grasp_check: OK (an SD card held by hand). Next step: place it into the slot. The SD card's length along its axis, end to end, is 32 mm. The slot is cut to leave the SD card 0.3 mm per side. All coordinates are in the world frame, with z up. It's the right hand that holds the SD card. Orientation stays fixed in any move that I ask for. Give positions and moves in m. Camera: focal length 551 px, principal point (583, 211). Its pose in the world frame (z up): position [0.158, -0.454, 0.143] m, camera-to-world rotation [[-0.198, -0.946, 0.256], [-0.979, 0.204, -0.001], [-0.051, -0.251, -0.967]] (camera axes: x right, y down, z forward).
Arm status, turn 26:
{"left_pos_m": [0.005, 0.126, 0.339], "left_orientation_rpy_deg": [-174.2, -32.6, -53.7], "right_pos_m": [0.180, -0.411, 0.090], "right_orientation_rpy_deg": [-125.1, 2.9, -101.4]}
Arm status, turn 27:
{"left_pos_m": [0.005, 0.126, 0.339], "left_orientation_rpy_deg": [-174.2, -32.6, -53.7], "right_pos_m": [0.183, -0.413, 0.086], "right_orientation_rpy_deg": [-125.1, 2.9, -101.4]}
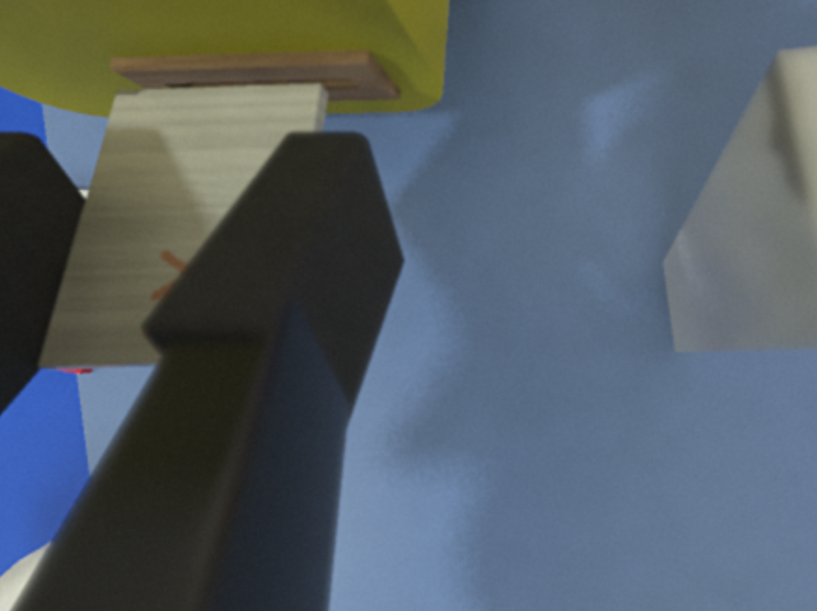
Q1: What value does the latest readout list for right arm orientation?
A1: [-125.1, 2.9, -101.4]

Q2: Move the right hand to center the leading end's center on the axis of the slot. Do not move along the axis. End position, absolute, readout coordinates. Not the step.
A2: [0.183, -0.415, 0.082]

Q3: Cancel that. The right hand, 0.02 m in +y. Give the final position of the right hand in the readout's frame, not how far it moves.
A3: [0.183, -0.393, 0.086]

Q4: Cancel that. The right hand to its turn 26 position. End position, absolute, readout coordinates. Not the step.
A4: [0.180, -0.411, 0.090]
